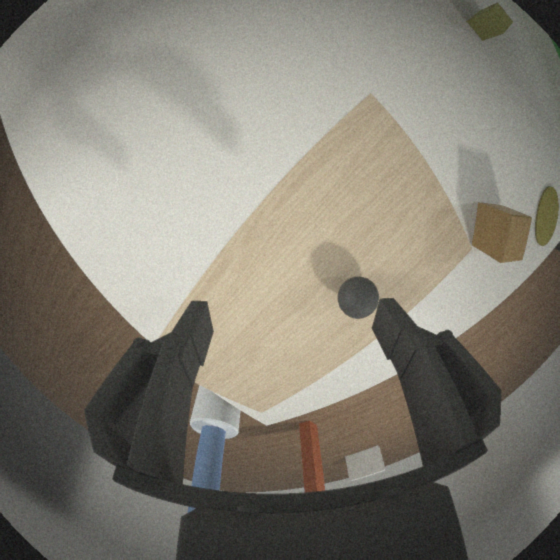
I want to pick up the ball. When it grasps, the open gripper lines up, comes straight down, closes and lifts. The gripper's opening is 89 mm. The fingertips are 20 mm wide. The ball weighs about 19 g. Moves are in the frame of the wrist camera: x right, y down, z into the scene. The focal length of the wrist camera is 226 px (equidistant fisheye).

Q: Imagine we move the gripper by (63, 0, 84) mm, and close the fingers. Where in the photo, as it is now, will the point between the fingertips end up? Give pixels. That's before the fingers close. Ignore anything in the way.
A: (356, 300)

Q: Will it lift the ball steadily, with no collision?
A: Yes.

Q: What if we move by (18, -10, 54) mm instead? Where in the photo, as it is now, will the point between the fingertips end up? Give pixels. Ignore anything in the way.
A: (314, 291)

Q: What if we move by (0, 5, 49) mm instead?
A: (290, 312)
